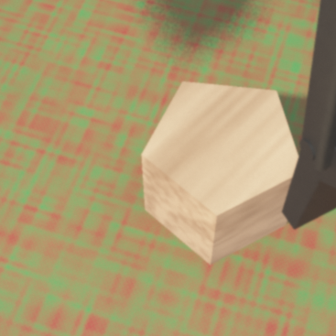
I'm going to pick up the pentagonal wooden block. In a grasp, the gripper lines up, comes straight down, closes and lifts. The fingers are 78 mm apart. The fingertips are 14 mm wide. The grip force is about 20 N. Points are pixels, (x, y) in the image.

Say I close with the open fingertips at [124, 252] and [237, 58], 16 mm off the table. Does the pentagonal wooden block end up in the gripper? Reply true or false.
true
